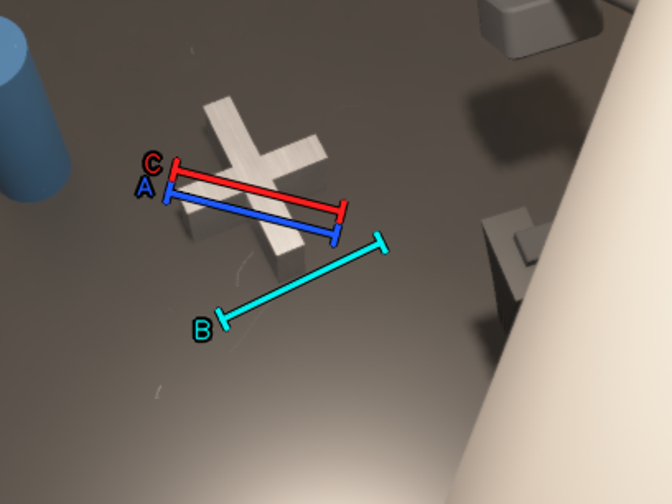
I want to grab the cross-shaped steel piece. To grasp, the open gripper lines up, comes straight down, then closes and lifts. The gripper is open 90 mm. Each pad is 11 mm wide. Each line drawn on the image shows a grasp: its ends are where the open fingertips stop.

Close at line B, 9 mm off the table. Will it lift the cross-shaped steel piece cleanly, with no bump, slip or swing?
No.
